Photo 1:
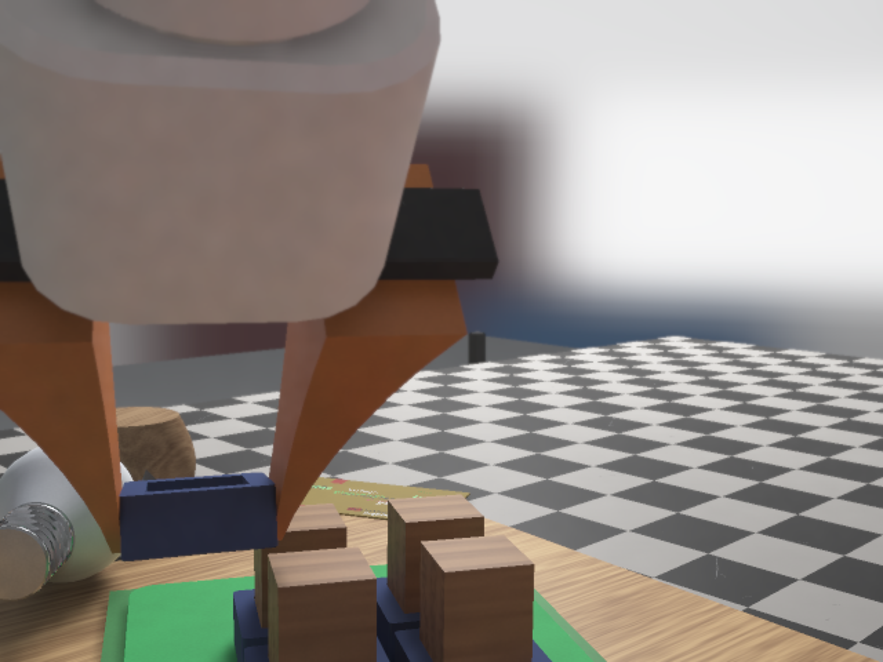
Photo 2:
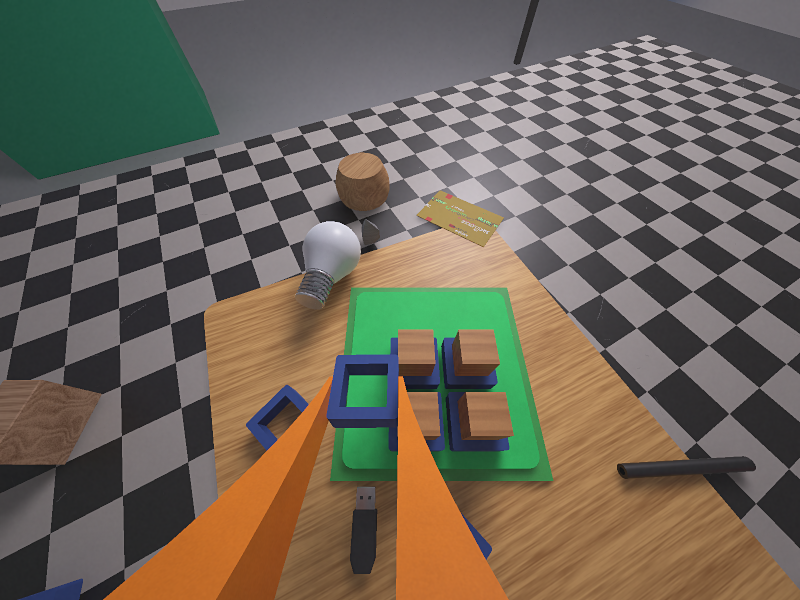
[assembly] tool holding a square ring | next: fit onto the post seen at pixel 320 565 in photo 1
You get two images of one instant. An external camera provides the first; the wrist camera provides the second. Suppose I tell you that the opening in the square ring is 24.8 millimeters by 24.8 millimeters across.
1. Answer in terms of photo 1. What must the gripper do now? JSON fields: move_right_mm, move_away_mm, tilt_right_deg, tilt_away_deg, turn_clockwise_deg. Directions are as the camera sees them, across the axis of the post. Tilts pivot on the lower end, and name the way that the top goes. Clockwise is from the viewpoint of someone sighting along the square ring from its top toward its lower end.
{"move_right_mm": 30.7, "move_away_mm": -6.3, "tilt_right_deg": 2, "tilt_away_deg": -10, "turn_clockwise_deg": 0}

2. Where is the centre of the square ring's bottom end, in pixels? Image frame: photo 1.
[199, 543]

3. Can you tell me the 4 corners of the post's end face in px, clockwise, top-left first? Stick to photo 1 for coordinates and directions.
[267, 554], [358, 546], [376, 578], [278, 587]

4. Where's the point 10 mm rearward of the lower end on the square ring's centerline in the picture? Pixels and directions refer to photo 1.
[197, 503]

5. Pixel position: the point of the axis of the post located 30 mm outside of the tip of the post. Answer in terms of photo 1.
[320, 451]

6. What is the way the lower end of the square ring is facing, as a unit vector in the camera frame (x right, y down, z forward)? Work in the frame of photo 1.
[0.05, 1.00, -0.04]

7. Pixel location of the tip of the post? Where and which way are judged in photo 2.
[418, 412]

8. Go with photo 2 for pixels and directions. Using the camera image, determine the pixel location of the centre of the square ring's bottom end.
[367, 395]

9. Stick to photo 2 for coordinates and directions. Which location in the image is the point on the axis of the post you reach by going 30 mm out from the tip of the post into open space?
[421, 403]

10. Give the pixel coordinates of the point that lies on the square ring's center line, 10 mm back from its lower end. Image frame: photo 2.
[365, 388]

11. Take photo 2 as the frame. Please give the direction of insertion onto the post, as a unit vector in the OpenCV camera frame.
[0.00, 0.51, 0.86]

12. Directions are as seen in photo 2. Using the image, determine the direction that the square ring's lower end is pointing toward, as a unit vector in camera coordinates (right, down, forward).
[0.01, 0.65, 0.76]

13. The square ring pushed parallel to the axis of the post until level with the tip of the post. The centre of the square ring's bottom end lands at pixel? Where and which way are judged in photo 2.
[368, 397]

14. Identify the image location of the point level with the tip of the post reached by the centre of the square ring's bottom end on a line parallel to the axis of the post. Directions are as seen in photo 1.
[199, 563]
